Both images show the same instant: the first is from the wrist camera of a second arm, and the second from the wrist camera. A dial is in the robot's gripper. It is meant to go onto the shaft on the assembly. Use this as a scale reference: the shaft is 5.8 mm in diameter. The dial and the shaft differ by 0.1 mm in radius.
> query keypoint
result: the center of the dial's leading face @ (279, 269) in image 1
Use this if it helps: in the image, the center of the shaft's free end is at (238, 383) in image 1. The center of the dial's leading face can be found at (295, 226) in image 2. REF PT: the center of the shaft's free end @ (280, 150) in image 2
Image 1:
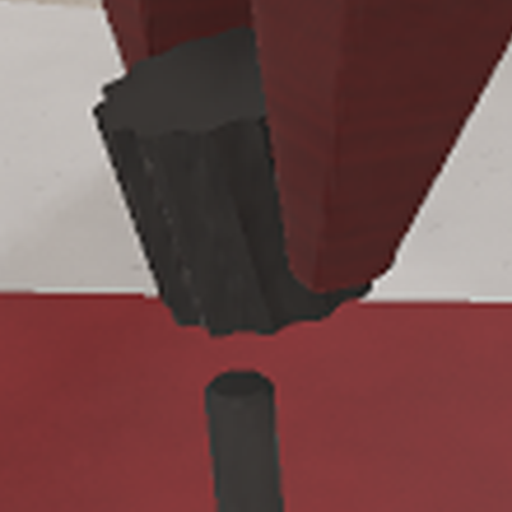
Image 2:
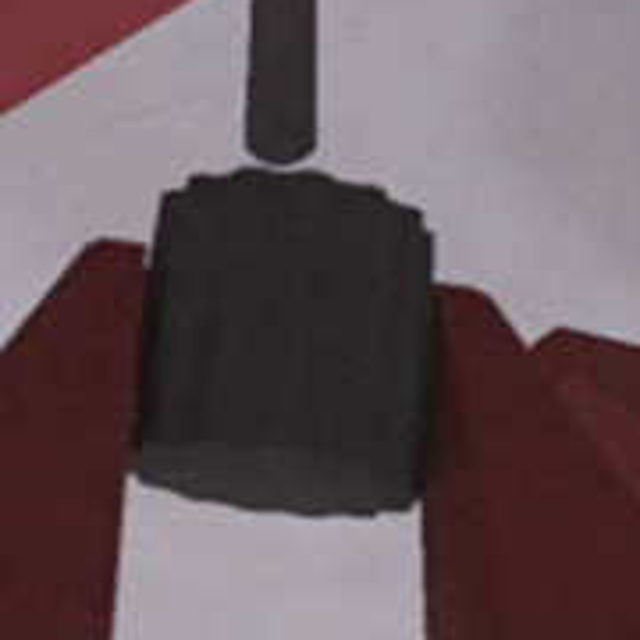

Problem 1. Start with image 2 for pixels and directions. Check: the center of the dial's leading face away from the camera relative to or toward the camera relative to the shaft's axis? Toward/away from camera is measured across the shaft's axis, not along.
Toward

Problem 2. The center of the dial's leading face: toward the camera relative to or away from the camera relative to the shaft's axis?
Toward

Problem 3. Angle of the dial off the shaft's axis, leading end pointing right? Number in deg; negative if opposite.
5

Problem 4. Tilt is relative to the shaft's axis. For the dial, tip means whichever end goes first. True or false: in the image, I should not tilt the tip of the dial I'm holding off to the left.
False

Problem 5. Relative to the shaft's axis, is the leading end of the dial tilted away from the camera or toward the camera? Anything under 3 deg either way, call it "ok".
Toward

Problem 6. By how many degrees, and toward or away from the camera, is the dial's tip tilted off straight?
10 degrees, toward the camera.
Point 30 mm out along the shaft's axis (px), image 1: (204, 20)
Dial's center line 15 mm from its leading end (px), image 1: (227, 96)
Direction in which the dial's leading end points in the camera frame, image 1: [0.18, 0.79, 0.59]
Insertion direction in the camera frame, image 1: [-0.01, 0.84, 0.54]
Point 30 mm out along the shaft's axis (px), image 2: (270, 568)
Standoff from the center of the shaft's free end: 9 mm
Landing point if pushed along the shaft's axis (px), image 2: (296, 116)
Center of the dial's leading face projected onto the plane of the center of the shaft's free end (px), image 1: (287, 369)

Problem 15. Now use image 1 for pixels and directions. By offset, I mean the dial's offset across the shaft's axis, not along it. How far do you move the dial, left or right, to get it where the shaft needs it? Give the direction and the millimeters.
4 mm left

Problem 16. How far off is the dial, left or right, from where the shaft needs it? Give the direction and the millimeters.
4 mm right
